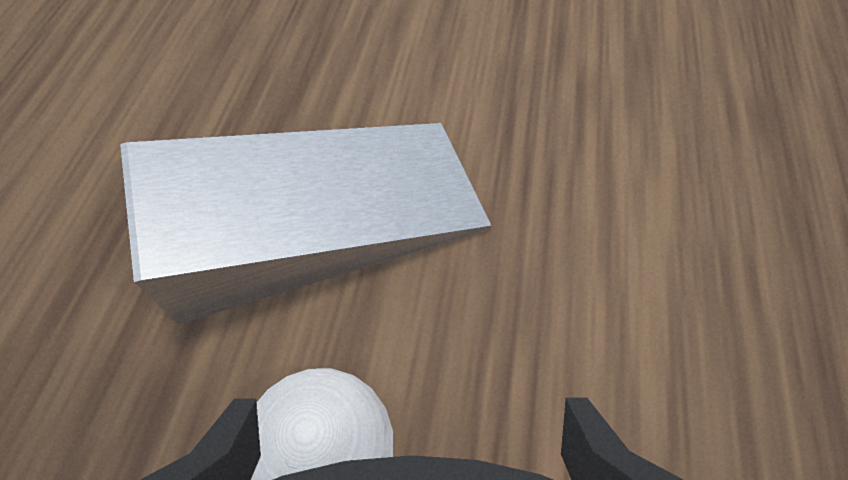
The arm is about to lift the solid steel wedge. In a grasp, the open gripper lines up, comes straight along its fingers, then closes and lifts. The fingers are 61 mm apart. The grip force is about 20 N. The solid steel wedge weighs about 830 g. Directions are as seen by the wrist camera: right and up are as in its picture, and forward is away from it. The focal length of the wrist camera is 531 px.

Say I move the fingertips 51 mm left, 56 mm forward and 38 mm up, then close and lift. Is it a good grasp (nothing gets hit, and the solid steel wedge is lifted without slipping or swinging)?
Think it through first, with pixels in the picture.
Open fingertips: (149, 239) and (349, 240)
Their height above the table: 26 mm
Way in: a finger hits the solid steel wedge at (131, 254).
Answer: No

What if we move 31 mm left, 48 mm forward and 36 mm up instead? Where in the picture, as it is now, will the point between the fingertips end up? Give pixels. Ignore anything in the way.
(309, 245)

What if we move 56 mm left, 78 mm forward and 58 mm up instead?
(255, 182)
